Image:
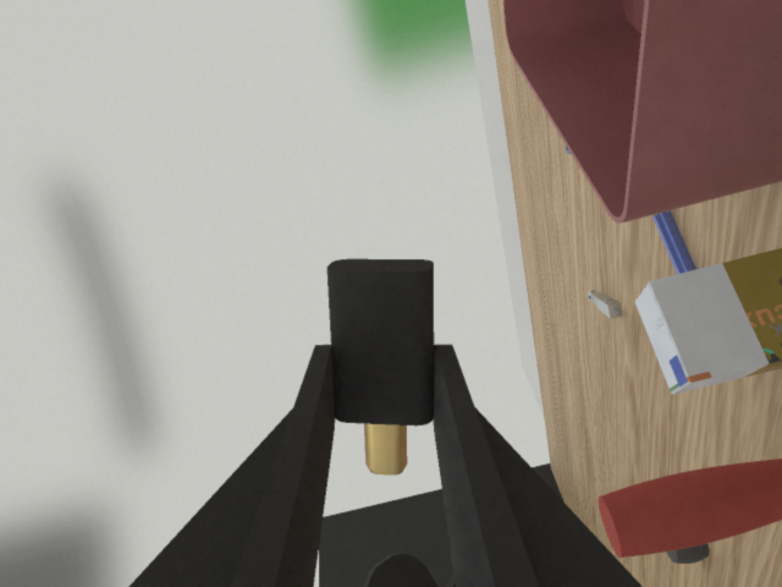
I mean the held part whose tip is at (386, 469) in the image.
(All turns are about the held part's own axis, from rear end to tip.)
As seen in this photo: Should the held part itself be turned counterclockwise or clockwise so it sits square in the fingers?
Counterclockwise

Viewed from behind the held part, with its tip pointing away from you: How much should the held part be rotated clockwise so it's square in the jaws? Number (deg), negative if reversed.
-8

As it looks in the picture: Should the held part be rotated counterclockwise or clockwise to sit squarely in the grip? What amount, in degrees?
Counterclockwise, 8°
